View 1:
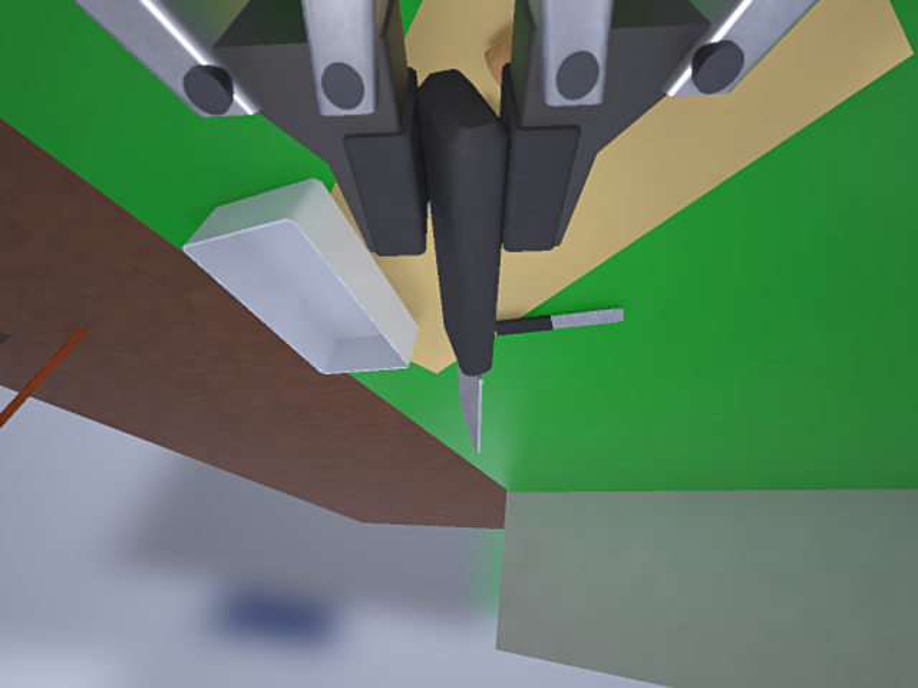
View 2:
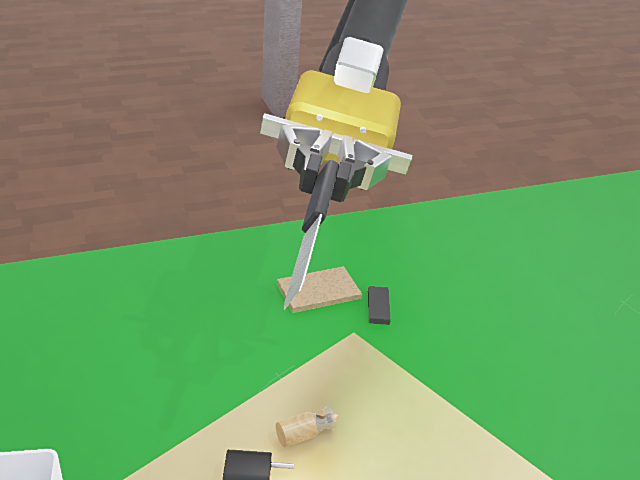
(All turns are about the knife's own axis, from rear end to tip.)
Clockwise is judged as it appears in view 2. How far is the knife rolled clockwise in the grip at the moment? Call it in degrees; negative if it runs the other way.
17.9

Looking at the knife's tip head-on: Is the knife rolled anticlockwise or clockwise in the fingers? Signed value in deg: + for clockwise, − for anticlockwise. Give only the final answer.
17.9

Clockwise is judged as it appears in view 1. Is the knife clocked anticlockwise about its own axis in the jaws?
yes
